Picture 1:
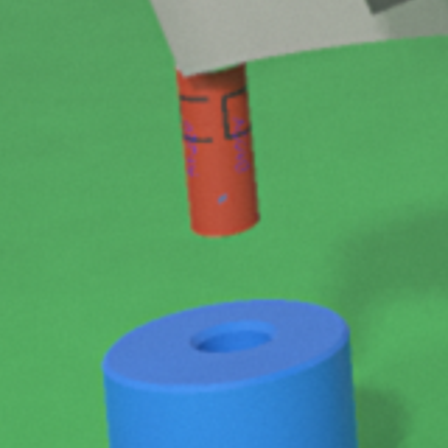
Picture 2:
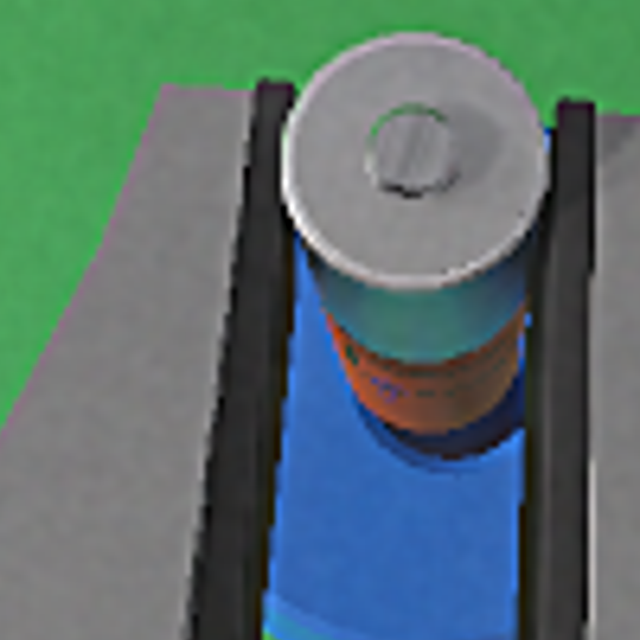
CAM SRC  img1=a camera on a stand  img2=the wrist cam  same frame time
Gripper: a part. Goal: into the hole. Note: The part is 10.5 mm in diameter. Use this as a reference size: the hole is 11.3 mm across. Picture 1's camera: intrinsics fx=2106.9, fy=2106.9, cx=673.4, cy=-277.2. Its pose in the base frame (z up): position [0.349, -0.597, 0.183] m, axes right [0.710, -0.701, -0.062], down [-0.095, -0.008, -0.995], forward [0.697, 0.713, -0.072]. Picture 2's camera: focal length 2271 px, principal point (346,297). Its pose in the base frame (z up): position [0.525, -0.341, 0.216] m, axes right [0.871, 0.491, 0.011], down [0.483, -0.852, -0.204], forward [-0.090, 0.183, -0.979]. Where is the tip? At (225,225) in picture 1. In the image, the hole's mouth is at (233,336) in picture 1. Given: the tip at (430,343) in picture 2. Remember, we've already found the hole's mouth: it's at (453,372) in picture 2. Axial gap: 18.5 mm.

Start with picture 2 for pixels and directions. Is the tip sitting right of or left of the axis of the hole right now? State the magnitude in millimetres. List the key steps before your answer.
Tip at (430,343), hole at (453,372)
Gap along the axis ≈ 18.5 mm
Pushed straight in, it lands at (417,394)
Its miss has a component of 36.2 px left
Scale that way ≈ 15.14 px/mm
Offset = 36.2 / 15.14 = 2.4 mm
Answer: left, 2.4 mm

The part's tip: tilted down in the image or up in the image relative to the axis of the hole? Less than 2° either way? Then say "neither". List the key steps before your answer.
Tip at (430,343)
30 mm back along its center line: (420,233)
If it were straight, that would be at (462,220)
The difference has a component of 13.0 px down in the image
At about 21.6 px/mm, that's 13.0 / 21.6 = 0.6 mm
Its tail end leans asin(0.6 / 30) = 1° that way, so its tip points up in the image
Answer: neither

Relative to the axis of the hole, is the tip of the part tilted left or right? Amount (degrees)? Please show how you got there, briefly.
Tip at (430,343)
30 mm back along its center line: (420,233)
If it were straight, that would be at (462,220)
The difference has a component of 41.8 px left
At about 22.2 px/mm, that's 41.8 / 22.2 = 1.9 mm
Its tail end leans asin(1.9 / 30) = 4° that way, so its tip points right
Answer: right, 4°

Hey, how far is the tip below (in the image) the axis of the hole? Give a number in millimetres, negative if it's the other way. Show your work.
Tip at (430,343), hole at (453,372)
Gap along the axis ≈ 18.5 mm
Pushed straight in, it lands at (417,394)
Its miss has a component of 22.0 px down in the image
Scale that way ≈ 14.95 px/mm
Offset = 22.0 / 14.95 = 1.5 mm
Answer: 1.5

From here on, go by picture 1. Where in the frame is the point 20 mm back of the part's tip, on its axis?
(214,100)

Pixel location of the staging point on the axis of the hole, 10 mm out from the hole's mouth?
(228,273)

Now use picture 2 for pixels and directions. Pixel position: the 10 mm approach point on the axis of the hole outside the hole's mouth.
(462,344)

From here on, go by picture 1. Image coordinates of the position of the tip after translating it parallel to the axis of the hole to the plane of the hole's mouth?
(235,342)

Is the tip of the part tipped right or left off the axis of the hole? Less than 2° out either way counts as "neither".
neither

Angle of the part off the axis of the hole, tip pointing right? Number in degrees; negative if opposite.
1

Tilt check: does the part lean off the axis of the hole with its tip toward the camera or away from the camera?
away

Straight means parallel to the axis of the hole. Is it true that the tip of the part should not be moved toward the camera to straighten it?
No
